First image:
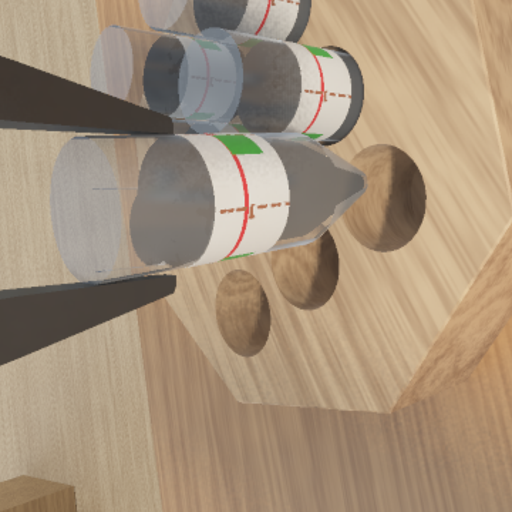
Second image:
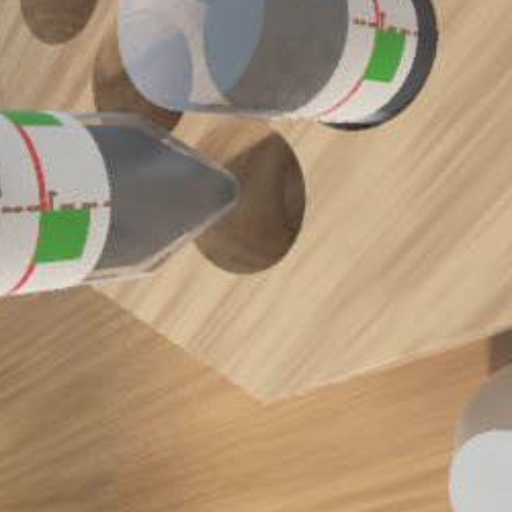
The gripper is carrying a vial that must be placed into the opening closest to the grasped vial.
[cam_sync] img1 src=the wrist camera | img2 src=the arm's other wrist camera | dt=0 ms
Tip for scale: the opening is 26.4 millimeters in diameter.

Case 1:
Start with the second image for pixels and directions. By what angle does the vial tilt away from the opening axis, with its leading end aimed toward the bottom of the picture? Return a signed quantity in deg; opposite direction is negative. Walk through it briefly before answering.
Leading end at (226,190)
30 mm back along its center line: (80,198)
If it were straight, that would be at (87,192)
The difference has a component of 5.4 px toward the bottom of the picture
At about 7.23 px/mm, that's 5.4 / 7.23 = 0.7 mm
Its tail end leans asin(0.7 / 30) = 1° that way, so its leading end points toward the top of the picture
Final answer: -1
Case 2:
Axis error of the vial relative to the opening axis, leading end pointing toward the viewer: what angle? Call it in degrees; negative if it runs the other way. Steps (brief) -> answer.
If it were straight, the vial would be seen about 39° from end-on
It's seen about 42° from end-on
Its tail end leans 42 - 39 = 3° away from the viewer, so its leading end points toward the viewer
Final answer: 3
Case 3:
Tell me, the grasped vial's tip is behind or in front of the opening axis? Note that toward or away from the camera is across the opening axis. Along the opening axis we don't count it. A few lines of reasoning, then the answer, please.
The second image: leading end at (226,190), opening at (239,196)
The first image: leading end at (357,182), opening at (380,198)
Let g be the gap along the axis, d the offset away from the second image's camera, and s the offset downward in the second image
s ≈ -1.1 mm
In the second image it looks 2.1 mm out along the axis: 0.62 g + 0.79 d = 2.1
In the first image it looks -3.9 mm across the axis (down is positive): 0.97 d + 0.24 s = -3.9
Solving: g = 8.2 mm, d = -3.7 mm
Final answer: In front
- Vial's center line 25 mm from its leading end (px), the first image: (282,190)
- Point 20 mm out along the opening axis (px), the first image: (324,200)
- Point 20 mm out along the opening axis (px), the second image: (157,198)
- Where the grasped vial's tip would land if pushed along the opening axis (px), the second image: (257,189)
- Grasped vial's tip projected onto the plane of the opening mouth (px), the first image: (379,182)
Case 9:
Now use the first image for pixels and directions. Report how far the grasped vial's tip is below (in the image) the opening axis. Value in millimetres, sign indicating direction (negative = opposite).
-3.9
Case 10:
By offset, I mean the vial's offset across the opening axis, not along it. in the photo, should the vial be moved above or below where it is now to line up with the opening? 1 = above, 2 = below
2
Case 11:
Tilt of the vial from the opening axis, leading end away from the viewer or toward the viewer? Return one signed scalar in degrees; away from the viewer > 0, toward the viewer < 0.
1
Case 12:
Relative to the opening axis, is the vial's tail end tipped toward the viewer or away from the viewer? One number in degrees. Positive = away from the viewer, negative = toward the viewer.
-1
